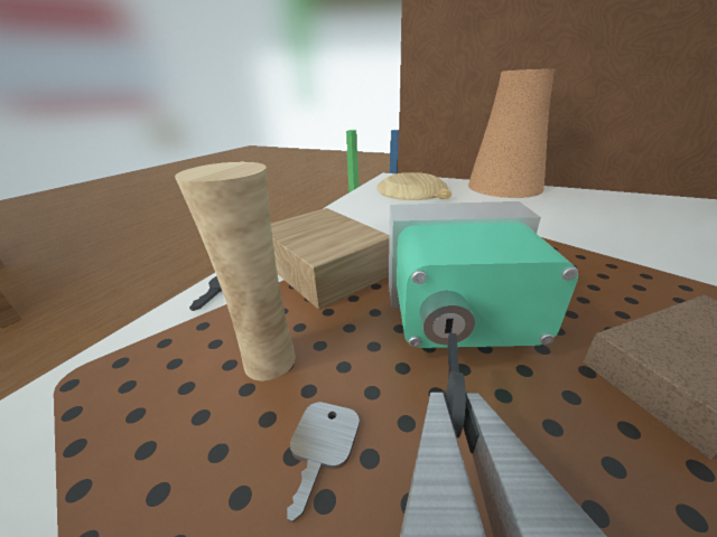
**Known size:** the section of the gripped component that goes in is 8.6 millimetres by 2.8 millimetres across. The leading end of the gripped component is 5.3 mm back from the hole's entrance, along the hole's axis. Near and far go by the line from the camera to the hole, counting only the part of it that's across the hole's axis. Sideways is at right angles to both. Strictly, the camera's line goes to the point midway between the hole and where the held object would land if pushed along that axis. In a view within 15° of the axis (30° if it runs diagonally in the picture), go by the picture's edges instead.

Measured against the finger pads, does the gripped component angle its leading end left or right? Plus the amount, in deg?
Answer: 12° right
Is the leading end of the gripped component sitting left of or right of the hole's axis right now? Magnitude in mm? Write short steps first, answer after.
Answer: Leading end at [451, 335], hole at [448, 325]
Gap along the axis ≈ 5.3 mm
Pushed straight in, it lands at [448, 327]
Its miss has a component of 0.8 px left
Scale that way ≈ 2.23 px/mm
Offset = 0.8 / 2.23 = 0.4 mm
So: 0.4 mm left
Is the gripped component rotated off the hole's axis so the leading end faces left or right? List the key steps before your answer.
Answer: Leading end at [451, 335]
30 mm back along its center line: [454, 392]
If it were straight, that would be at [471, 393]
The difference has a component of 16.4 px left
At about 2.82 px/mm, that's 16.4 / 2.82 = 5.8 mm
Its back end leans asin(5.8 / 30) = 11° that way, so its leading end points right
So: Right
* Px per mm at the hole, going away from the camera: 1.7
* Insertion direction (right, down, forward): [0.00, -0.50, 0.87]
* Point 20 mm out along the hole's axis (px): [460, 359]
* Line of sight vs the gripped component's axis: 42°
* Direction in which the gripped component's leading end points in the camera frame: [0.20, -0.50, 0.84]
